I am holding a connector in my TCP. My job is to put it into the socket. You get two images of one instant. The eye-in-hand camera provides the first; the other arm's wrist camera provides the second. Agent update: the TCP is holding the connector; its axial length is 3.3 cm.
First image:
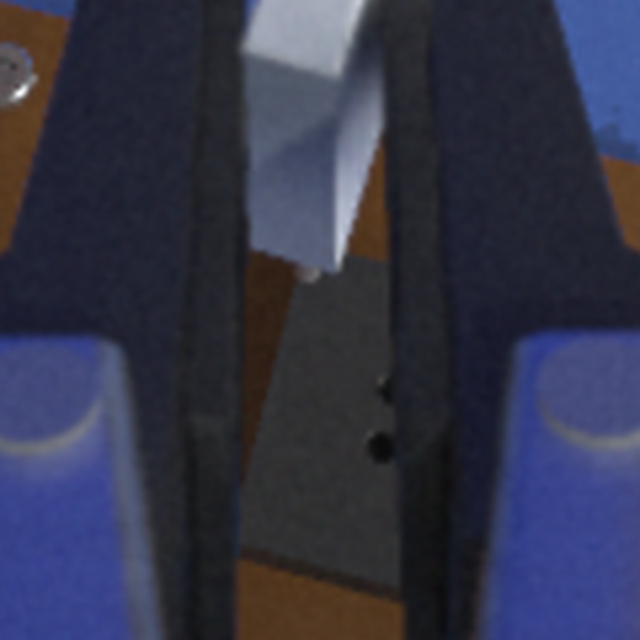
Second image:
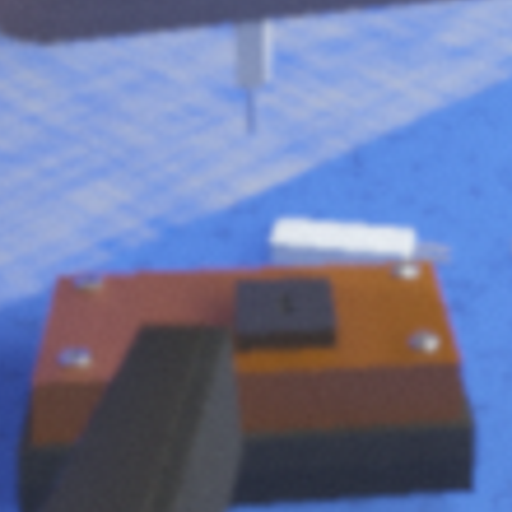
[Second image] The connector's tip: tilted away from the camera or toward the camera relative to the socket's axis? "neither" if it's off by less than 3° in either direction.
neither
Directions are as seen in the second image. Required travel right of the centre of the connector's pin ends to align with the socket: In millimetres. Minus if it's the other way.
5
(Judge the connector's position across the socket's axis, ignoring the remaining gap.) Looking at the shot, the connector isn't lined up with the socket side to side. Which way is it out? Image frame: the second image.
Left
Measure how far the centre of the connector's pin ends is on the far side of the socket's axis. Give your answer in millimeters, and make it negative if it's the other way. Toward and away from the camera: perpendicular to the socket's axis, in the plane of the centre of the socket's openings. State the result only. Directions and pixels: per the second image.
-1
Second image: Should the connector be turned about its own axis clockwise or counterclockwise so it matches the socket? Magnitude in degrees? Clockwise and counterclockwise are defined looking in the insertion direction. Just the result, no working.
3° counterclockwise
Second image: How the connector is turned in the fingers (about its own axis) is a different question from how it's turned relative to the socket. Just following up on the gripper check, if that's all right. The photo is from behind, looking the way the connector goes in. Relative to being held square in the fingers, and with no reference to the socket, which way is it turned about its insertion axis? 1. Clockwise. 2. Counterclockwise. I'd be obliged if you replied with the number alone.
1
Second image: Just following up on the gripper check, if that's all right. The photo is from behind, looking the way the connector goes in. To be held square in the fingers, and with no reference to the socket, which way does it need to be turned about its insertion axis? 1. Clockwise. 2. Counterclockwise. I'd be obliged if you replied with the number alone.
2
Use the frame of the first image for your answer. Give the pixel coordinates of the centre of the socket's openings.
[387, 418]
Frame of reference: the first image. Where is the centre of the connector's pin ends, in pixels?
[317, 238]
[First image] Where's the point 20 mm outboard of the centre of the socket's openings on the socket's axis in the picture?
[406, 307]
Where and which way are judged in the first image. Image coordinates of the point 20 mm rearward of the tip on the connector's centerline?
[316, 95]
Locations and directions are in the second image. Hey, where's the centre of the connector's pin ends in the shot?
[252, 128]
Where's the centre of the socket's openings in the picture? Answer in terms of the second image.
[285, 303]
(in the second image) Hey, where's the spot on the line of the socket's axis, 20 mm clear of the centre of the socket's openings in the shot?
[286, 184]
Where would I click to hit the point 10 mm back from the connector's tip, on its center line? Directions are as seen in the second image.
[251, 66]
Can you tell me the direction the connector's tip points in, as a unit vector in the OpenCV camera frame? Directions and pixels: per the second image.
[-0.03, 0.96, 0.26]
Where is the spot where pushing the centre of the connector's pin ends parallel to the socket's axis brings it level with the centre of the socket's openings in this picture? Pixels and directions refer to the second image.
[251, 307]
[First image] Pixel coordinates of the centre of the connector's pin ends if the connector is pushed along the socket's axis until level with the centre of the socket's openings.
[302, 411]
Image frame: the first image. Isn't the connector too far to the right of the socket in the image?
No
